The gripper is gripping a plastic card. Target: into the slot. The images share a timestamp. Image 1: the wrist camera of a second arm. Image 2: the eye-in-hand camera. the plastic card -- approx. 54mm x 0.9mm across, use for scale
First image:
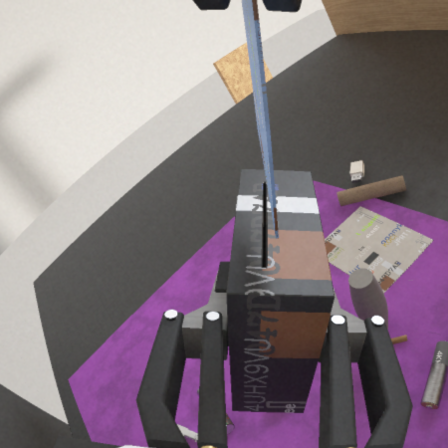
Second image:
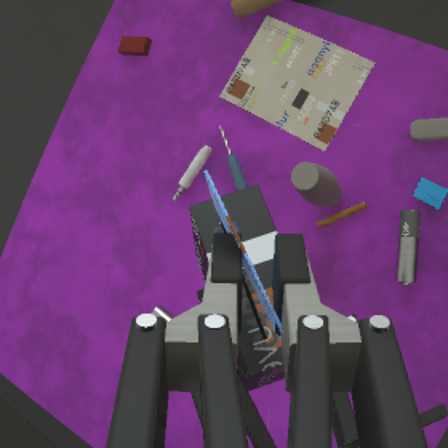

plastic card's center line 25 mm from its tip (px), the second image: (246, 266)
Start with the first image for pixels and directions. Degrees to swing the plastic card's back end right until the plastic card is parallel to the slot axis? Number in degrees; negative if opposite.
5.8
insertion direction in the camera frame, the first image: [-0.01, 0.74, 0.67]
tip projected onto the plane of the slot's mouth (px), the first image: (265, 217)
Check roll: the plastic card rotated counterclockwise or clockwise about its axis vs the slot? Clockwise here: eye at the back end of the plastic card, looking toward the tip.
counterclockwise
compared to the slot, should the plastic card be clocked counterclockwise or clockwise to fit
clockwise
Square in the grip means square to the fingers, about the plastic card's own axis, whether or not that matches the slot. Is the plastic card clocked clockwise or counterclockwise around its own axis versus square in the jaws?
counterclockwise
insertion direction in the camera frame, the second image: [0.00, 0.34, 0.94]
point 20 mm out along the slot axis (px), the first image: (266, 169)
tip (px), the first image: (266, 176)
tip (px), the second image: (244, 266)
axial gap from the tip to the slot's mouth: 17 mm
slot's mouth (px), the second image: (243, 278)
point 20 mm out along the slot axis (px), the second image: (244, 264)
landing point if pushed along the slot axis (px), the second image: (243, 278)
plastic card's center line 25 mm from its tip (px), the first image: (260, 117)
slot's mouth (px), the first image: (264, 217)
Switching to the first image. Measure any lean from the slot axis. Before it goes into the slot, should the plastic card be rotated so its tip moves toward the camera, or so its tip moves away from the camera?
It should be rotated so its tip moves toward the camera.
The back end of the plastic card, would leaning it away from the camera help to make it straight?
Yes
